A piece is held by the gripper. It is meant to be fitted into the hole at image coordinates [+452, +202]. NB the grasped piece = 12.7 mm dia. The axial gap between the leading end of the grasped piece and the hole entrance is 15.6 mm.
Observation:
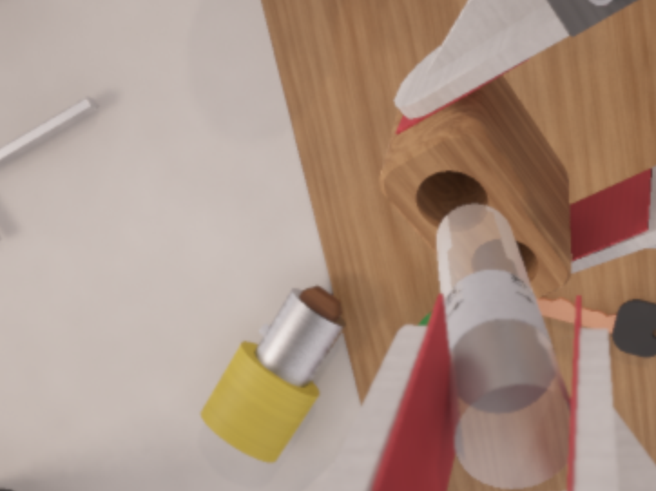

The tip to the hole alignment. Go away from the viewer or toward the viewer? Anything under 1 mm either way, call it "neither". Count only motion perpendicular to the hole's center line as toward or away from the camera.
away
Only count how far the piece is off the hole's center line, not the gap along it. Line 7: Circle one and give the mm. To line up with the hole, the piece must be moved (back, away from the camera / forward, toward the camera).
Back, away from the camera, 4 mm
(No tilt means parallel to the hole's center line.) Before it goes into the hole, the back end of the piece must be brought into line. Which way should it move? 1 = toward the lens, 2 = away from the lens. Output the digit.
2
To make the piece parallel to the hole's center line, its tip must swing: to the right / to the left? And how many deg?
right, 6°
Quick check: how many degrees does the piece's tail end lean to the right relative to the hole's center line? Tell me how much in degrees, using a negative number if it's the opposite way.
6
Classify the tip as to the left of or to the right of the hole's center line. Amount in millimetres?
right, 5 mm
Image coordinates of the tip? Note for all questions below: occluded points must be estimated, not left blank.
(474, 239)
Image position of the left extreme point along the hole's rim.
(416, 196)
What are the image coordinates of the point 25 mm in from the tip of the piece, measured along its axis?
(487, 299)
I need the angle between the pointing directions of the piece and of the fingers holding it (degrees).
13°
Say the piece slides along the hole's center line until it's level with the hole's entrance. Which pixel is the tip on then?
(480, 187)
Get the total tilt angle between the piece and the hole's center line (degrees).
19°
